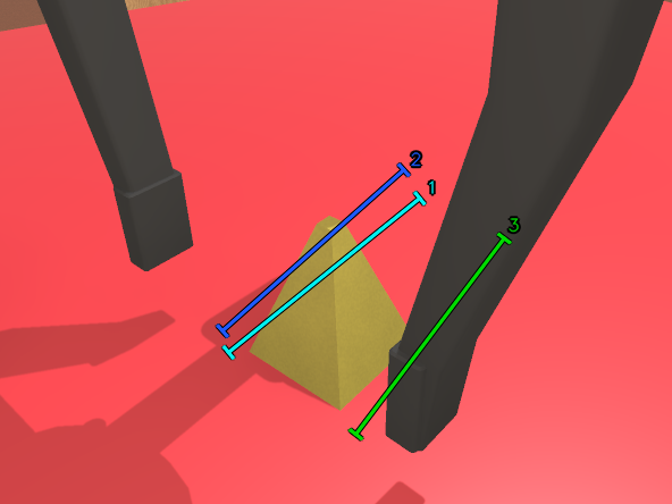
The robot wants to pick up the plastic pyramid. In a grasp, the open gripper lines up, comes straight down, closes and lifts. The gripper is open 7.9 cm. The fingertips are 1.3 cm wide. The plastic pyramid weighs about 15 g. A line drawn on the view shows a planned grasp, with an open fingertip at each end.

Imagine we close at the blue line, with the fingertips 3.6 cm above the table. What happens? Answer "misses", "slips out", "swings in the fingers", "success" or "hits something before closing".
success
